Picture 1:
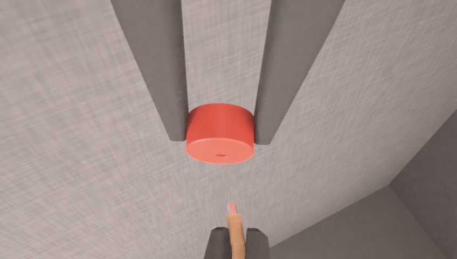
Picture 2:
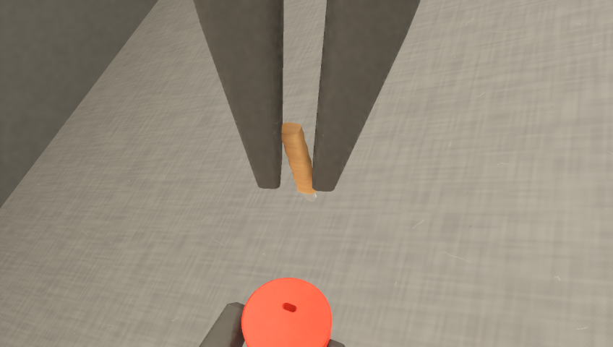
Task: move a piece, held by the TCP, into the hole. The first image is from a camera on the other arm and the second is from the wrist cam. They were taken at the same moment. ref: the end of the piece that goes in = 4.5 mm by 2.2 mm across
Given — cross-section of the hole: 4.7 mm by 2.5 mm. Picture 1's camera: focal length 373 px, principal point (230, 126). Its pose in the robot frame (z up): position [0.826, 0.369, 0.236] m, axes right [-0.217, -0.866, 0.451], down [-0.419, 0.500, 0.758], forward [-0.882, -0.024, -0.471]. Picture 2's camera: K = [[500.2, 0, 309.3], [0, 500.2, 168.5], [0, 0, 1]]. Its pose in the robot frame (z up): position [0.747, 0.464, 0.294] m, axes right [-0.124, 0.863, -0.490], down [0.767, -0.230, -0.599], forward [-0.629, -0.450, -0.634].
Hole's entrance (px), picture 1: (221, 155)
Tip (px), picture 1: (231, 202)
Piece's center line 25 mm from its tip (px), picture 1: (239, 253)
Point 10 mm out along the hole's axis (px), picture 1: (220, 178)
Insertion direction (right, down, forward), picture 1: [0.03, -0.91, 0.42]
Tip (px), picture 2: (311, 199)
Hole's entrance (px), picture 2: (289, 307)
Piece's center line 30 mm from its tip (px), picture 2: (293, 138)
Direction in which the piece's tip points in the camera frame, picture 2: [0.19, 0.67, 0.72]
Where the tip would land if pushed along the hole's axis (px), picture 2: (311, 218)
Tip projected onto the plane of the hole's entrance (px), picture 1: (231, 179)
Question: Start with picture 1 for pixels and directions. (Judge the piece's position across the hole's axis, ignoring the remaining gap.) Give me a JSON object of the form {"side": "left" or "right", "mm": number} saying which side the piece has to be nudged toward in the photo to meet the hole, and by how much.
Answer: {"side": "left", "mm": 5.5}
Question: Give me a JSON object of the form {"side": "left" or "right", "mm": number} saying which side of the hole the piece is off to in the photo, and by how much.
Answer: {"side": "right", "mm": 5.5}
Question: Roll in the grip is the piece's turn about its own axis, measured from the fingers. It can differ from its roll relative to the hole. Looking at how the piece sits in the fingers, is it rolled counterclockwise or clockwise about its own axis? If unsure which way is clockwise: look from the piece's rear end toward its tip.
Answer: Clockwise
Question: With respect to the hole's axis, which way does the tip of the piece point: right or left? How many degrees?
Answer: Left, 11°
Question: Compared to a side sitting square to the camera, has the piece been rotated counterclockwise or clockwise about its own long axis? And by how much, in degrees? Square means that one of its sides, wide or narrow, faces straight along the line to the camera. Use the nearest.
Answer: Can't tell exactly from this view: probably between 15° clockwise and 38° counterclockwise. A closer look or another angle would help.
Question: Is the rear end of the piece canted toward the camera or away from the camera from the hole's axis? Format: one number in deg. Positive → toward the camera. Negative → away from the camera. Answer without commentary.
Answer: 0
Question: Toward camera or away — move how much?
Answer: 34.5 mm toward the camera.
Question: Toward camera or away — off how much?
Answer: 34.5 mm away from the camera.
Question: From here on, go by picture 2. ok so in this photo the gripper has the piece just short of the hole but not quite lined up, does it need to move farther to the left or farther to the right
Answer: farther to the left
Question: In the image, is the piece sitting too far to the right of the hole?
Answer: Yes
